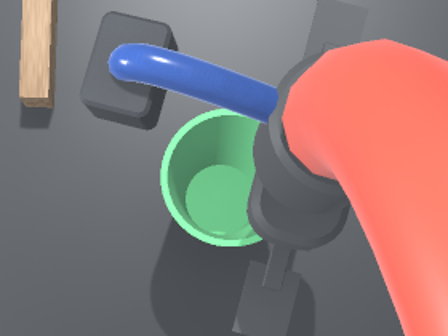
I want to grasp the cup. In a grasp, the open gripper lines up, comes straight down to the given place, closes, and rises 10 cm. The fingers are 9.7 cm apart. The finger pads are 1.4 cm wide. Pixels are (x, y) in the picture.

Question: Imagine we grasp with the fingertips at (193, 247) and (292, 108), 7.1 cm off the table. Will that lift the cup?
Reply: Yes.
